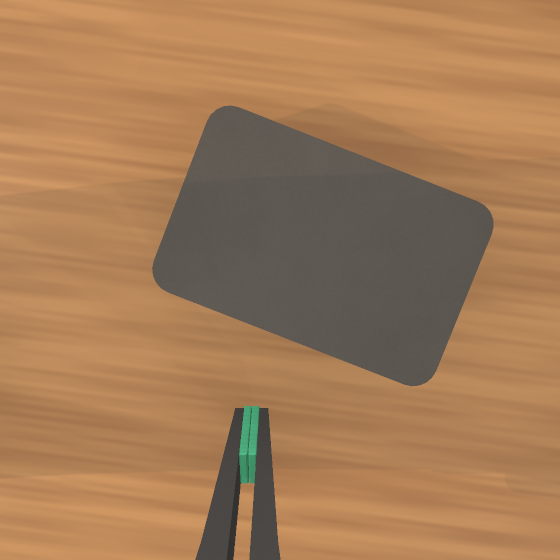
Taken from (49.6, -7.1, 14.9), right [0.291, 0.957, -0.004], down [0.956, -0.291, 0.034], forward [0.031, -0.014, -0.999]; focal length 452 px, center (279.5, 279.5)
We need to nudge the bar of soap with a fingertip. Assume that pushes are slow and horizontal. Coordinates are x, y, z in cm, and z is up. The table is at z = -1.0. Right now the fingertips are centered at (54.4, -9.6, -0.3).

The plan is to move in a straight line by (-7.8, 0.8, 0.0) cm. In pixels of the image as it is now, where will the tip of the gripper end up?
(206, 192)

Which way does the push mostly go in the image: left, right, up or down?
up

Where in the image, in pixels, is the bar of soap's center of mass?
(318, 248)

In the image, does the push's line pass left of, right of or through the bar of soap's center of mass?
Left of it

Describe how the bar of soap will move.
It slides, and turns clockwise by about 35° (seen from above).
